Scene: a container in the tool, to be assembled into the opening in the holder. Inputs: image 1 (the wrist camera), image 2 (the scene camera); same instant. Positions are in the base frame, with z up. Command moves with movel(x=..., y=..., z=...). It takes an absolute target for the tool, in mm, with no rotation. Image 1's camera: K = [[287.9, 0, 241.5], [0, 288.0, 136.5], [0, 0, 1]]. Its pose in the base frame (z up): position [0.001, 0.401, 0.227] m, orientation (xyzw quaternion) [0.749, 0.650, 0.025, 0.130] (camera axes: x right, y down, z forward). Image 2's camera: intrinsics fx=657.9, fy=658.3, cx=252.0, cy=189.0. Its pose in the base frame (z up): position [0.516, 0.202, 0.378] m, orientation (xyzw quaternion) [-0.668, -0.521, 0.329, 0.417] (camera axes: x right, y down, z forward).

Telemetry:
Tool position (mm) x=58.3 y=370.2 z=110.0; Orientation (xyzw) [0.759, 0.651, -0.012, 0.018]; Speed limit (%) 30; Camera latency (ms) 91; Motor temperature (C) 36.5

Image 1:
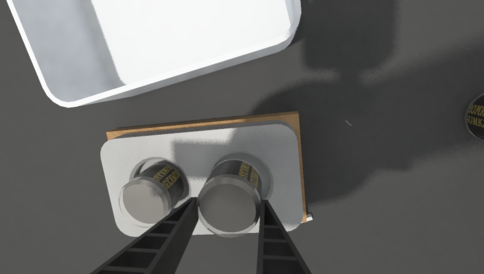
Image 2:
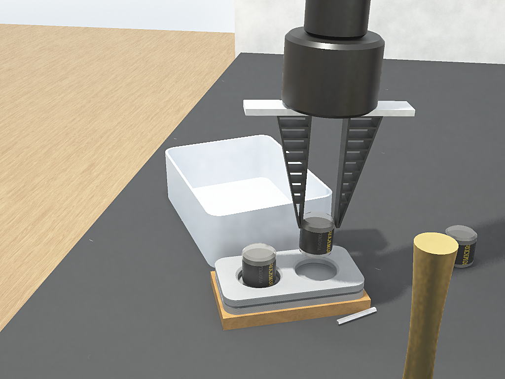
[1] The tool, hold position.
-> movel(x=58.3, y=370.2, z=110.0)
